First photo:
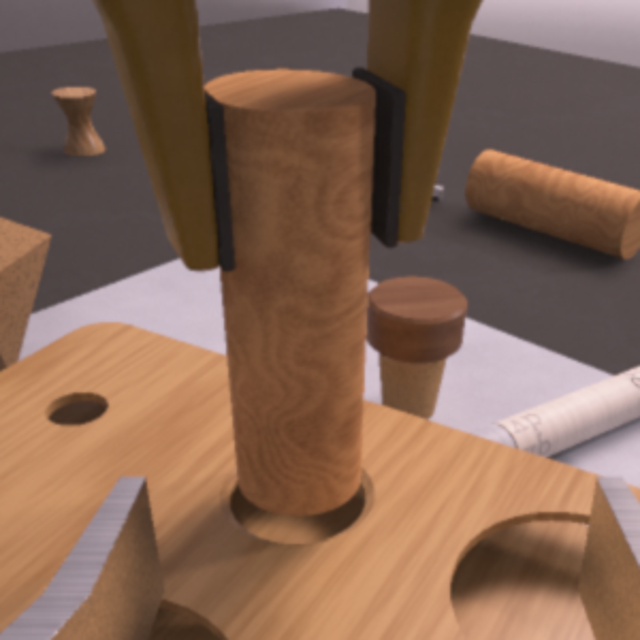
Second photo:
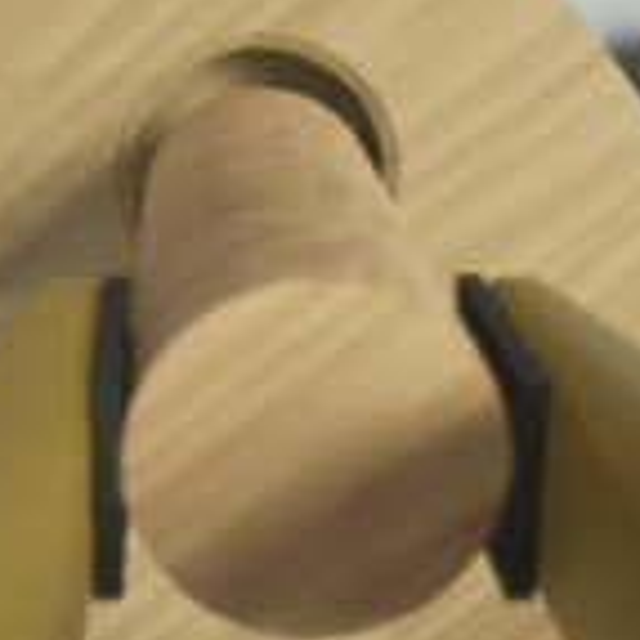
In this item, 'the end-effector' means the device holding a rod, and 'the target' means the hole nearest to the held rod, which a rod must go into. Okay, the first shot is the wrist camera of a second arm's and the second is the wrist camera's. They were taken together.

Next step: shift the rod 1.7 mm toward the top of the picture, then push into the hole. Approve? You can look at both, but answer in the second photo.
Yes. It's already straight, so go ahead.
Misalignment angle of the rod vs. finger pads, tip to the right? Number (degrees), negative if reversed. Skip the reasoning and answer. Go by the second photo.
0
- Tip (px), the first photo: [299, 474]
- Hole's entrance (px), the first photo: [297, 492]
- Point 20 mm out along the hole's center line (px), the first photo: [295, 419]
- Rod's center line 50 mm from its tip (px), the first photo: [294, 260]
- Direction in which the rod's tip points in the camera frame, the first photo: [-0.04, 0.78, 0.62]
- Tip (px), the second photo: [258, 201]
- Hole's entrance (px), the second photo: [256, 176]
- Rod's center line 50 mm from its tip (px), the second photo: [287, 335]
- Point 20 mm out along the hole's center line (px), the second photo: [265, 215]
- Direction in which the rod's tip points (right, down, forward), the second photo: [0.01, -0.29, 0.96]
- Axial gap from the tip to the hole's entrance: 6.3 mm
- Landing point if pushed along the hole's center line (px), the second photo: [256, 189]
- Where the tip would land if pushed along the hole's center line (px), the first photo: [300, 496]
